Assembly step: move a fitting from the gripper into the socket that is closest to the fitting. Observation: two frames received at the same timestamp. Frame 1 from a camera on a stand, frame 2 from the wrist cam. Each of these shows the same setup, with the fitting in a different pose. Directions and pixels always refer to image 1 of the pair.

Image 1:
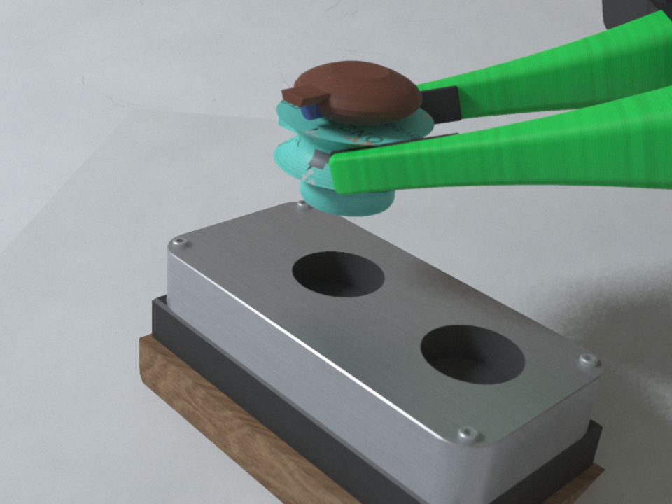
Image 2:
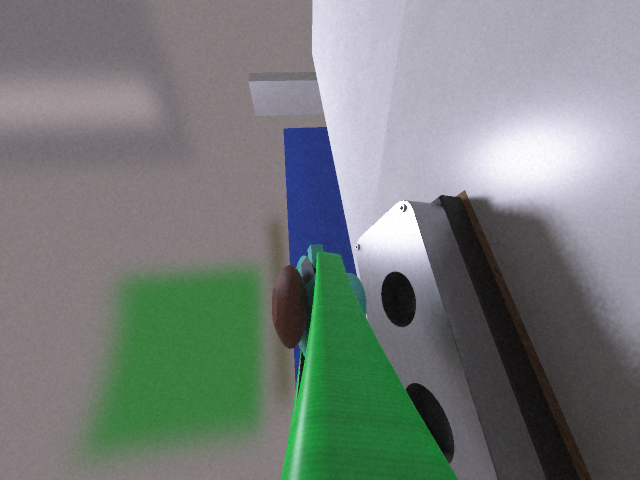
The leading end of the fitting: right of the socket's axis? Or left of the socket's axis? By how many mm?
0.0 mm

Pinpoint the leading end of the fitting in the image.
[346, 196]

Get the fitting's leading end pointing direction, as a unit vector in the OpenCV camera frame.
[-0.09, 0.88, 0.47]

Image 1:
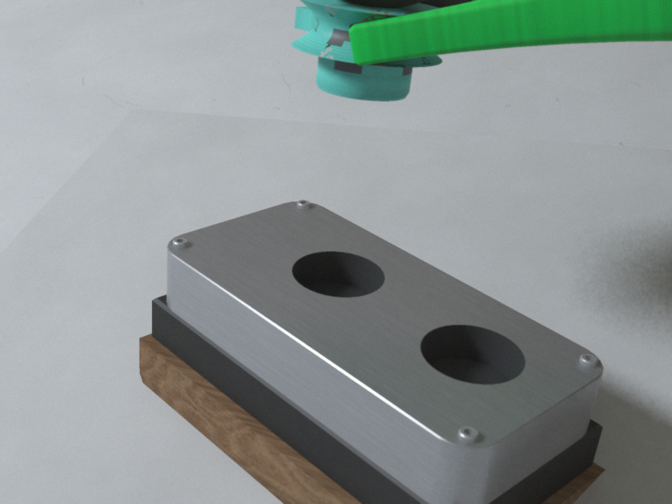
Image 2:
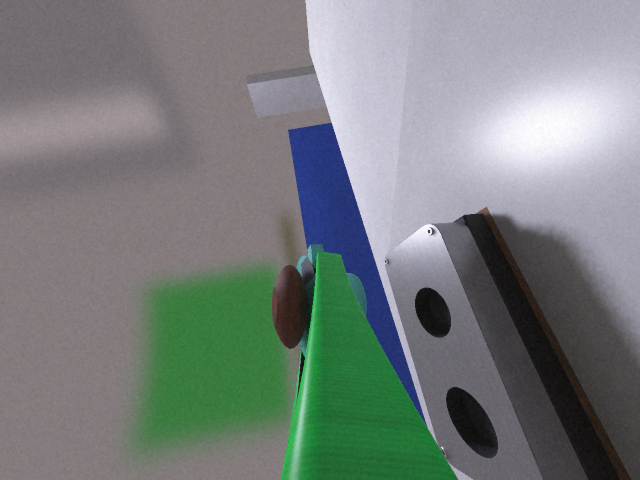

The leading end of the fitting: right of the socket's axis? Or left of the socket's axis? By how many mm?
1.1 mm right

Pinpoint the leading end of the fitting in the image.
[362, 90]

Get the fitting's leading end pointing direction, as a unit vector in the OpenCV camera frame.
[-0.11, 0.93, 0.36]

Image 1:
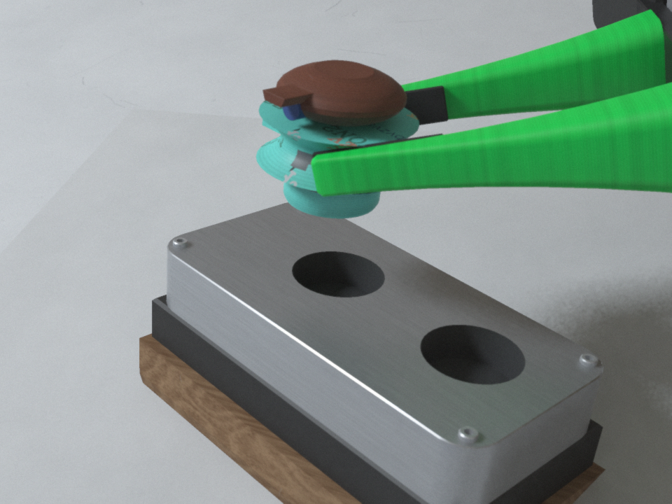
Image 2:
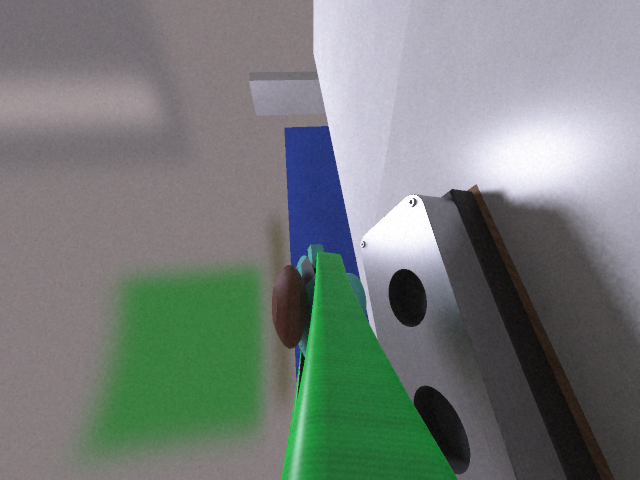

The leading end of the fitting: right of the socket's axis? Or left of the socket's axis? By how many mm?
4.2 mm left

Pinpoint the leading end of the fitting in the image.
[331, 198]

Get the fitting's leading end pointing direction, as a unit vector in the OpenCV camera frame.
[-0.09, 0.88, 0.47]

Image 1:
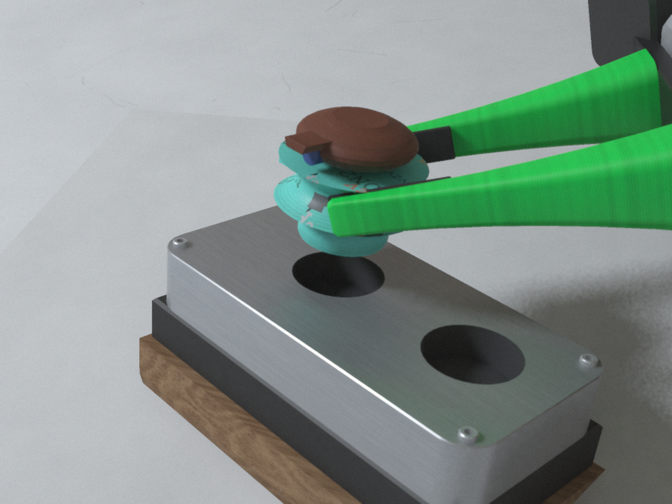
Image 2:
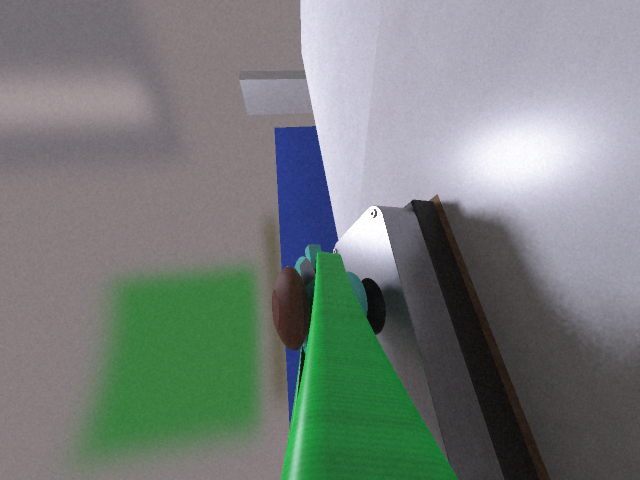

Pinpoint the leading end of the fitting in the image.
[342, 235]

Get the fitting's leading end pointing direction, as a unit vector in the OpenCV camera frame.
[-0.13, 0.87, 0.48]

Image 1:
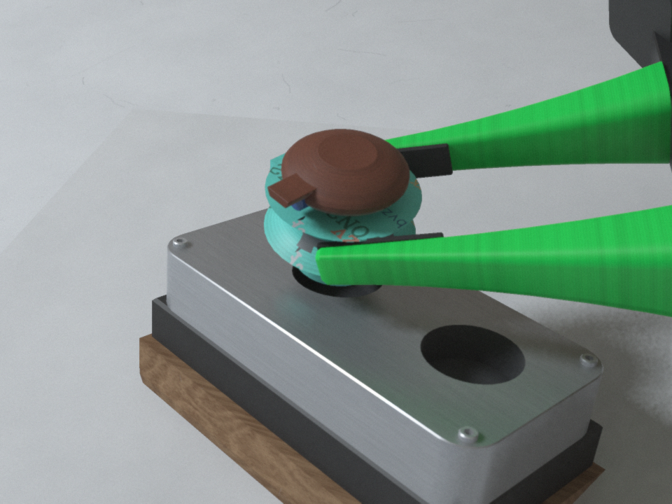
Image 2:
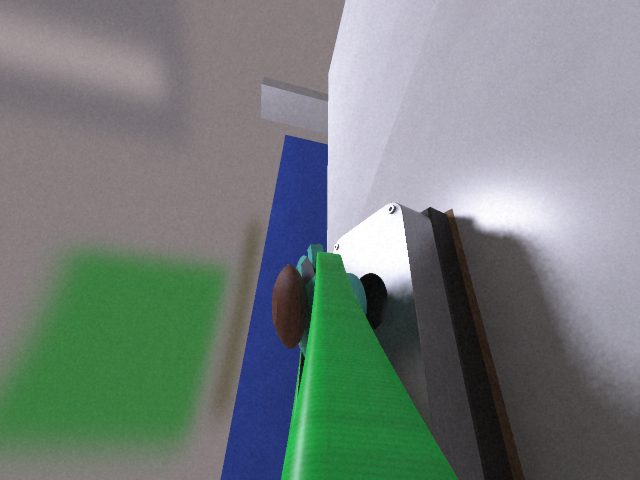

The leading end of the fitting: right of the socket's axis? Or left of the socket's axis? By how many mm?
0.9 mm left

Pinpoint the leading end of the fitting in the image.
[337, 255]

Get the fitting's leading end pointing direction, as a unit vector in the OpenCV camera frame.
[-0.07, 0.74, 0.67]

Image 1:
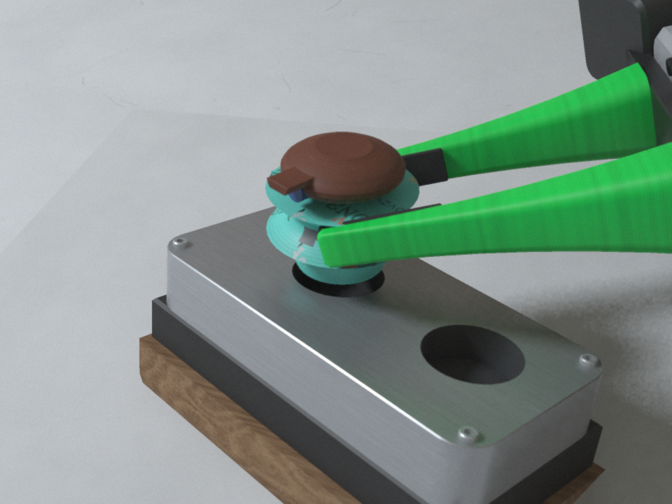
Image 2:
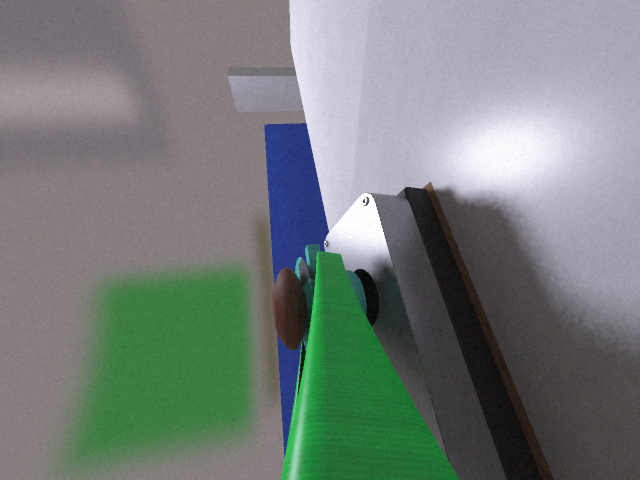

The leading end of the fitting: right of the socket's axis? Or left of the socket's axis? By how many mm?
0.2 mm right

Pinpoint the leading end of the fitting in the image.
[340, 259]

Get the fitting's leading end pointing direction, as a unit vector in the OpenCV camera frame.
[-0.02, 0.84, 0.55]
